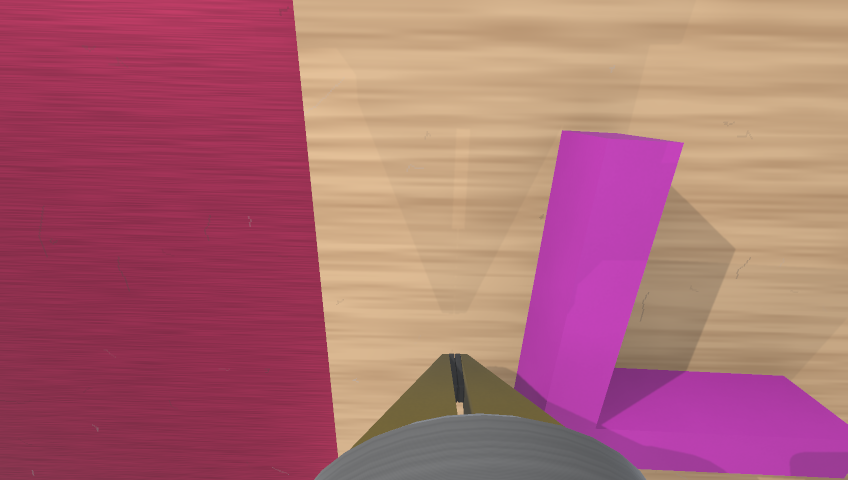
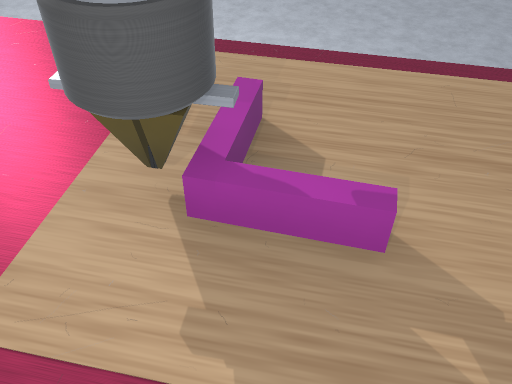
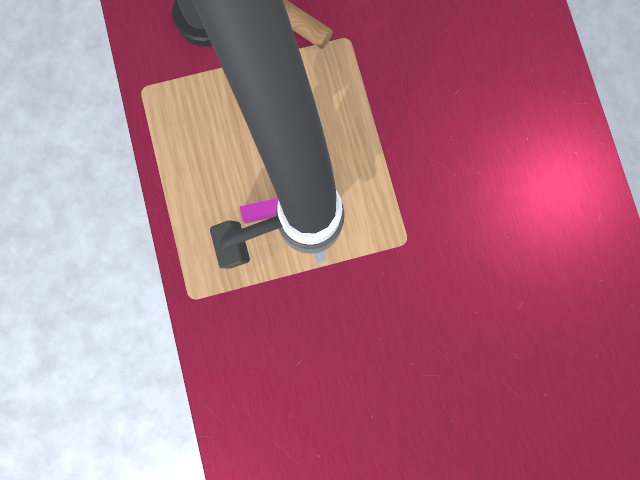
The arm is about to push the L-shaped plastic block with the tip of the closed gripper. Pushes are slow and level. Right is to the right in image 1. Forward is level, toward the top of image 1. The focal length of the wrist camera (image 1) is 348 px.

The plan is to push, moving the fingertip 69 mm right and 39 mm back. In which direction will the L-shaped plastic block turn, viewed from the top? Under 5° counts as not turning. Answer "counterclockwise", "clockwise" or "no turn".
counterclockwise

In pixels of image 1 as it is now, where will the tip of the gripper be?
(612, 435)

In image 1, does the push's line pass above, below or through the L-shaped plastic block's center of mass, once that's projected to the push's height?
Below it

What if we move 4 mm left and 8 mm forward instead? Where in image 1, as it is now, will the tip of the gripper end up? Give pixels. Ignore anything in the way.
(444, 344)

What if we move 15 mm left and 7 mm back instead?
(415, 374)

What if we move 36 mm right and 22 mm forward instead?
(553, 313)
